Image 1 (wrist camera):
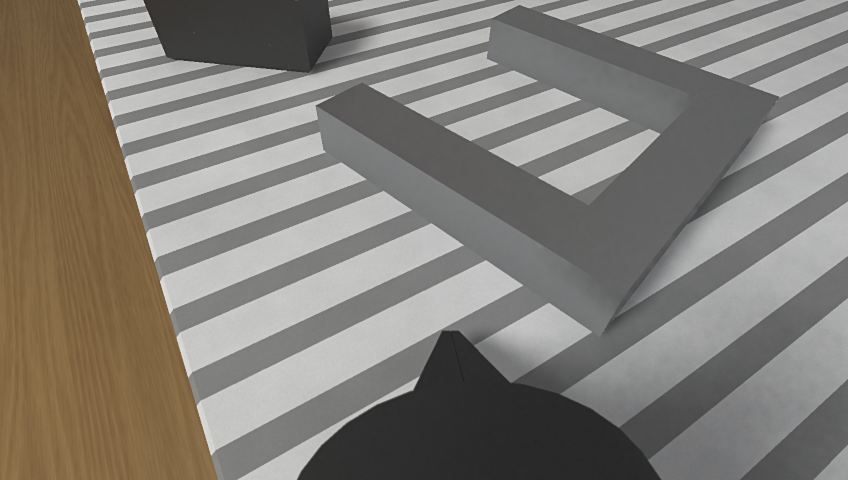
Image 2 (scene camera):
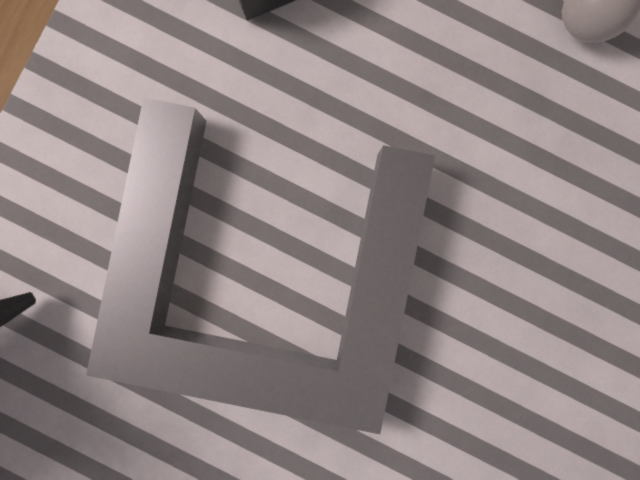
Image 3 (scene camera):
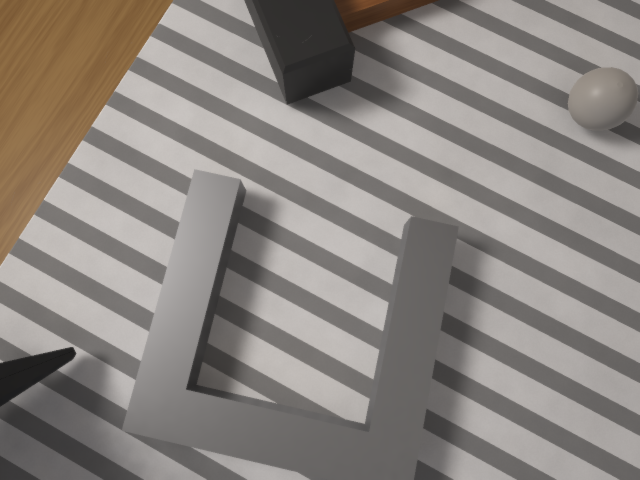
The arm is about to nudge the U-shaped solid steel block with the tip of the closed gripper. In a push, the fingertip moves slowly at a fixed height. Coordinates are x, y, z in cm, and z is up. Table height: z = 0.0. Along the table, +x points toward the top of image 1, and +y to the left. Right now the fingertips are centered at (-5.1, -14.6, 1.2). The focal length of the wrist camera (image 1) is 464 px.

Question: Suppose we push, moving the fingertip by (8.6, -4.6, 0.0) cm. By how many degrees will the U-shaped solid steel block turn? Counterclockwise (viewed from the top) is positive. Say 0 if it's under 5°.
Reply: 0
